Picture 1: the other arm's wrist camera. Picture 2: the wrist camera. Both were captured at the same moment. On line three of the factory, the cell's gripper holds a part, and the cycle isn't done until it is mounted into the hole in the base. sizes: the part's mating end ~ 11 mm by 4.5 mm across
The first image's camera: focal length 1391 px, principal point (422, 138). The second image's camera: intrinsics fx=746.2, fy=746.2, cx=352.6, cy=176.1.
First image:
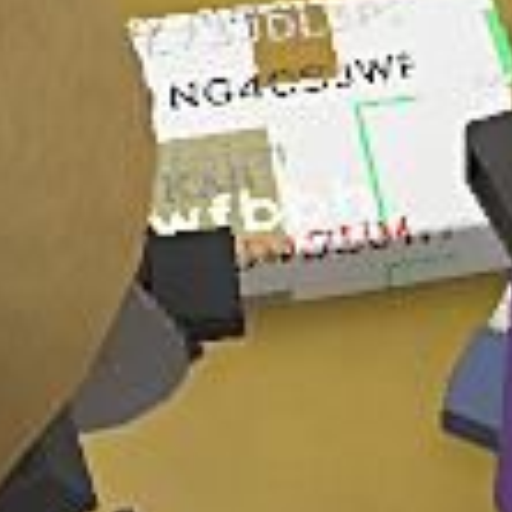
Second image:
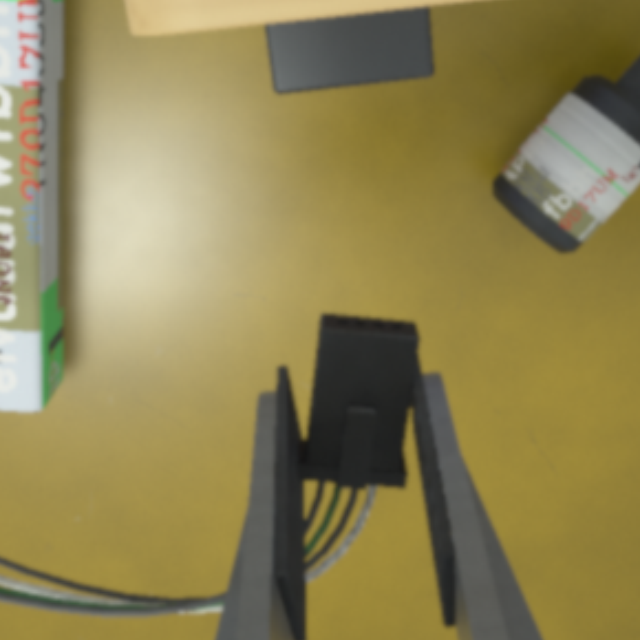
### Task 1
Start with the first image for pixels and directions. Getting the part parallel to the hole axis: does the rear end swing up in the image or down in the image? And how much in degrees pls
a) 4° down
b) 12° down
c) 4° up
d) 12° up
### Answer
b

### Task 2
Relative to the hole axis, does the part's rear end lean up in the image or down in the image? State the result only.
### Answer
Up

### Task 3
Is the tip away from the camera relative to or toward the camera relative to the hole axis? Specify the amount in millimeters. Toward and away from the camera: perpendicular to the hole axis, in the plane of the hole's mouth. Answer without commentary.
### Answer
Away, 1.4 mm

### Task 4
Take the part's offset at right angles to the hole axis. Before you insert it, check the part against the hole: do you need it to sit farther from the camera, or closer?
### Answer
Closer

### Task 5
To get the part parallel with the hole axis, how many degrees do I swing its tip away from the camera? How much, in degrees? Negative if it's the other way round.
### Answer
+6

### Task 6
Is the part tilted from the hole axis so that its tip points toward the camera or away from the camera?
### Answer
Toward

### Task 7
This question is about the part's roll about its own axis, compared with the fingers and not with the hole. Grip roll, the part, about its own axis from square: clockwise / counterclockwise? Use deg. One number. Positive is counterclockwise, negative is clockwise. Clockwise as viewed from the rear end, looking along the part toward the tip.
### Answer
0
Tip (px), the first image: (238, 280)
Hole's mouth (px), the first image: (492, 200)
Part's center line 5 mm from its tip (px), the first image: (187, 286)
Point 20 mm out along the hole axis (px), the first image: (310, 260)
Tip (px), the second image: (369, 324)
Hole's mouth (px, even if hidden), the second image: (353, 80)
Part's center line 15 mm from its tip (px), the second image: (353, 444)
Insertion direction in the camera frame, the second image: [-0.11, -0.96, -0.27]
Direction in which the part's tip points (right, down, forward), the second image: [0.12, -0.97, -0.22]
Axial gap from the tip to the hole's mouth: 27.2 mm
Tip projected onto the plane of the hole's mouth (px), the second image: (342, 80)
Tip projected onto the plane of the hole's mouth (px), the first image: (487, 198)
